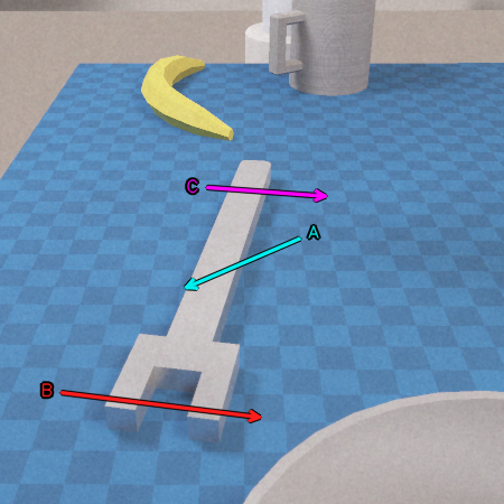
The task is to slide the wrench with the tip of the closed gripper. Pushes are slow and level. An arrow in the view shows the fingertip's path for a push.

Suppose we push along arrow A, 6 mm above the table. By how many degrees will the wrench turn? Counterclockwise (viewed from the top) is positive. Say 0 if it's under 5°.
0
